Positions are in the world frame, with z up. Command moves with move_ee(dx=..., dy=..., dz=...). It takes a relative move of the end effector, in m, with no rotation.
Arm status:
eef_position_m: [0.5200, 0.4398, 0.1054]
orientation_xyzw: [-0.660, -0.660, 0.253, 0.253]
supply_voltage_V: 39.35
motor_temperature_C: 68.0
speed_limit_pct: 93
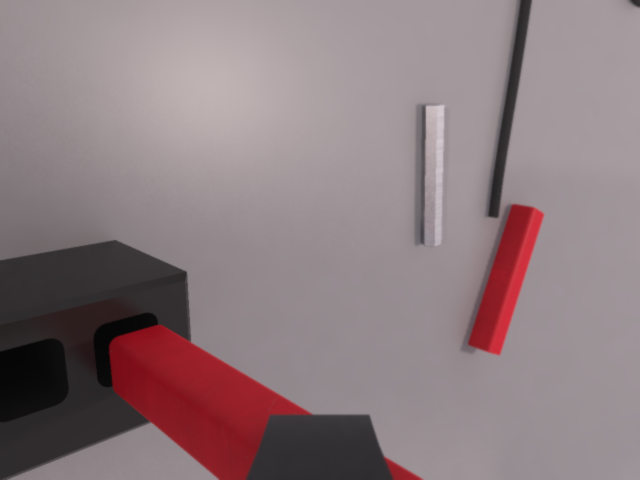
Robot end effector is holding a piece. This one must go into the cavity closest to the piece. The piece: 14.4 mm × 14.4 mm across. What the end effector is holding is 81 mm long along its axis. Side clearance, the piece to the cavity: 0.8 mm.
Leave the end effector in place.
move_ee(dx=0.0000, dy=0.0000, dz=0.0000)
